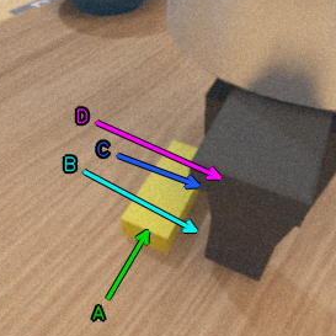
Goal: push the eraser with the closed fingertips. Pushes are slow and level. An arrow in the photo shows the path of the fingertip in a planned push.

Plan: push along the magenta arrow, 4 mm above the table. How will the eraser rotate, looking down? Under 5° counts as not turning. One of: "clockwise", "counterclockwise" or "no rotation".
clockwise
